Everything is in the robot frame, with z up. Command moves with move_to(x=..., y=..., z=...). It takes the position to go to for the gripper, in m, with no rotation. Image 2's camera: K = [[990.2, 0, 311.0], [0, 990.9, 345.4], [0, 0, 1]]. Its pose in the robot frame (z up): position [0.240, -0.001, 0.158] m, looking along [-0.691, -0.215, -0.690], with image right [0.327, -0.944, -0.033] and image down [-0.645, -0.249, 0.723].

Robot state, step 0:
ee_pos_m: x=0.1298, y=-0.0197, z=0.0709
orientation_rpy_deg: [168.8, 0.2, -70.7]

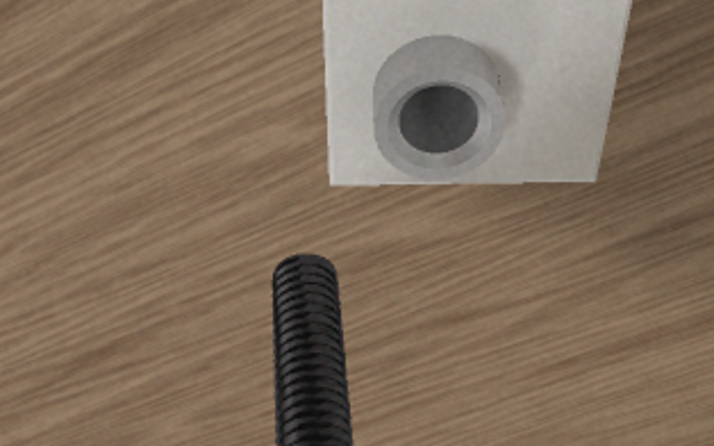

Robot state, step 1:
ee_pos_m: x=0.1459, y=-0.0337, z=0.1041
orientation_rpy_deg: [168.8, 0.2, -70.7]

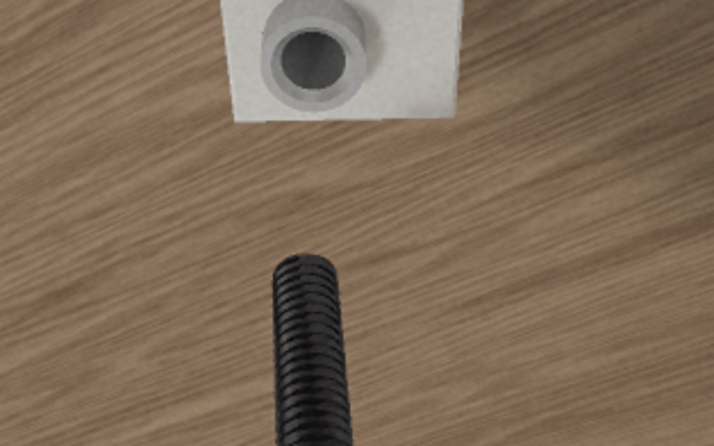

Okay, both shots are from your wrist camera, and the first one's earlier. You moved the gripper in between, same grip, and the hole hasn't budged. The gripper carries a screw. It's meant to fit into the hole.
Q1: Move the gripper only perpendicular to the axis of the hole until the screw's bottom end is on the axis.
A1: move_to(x=0.1555, y=-0.0303, z=0.1041)
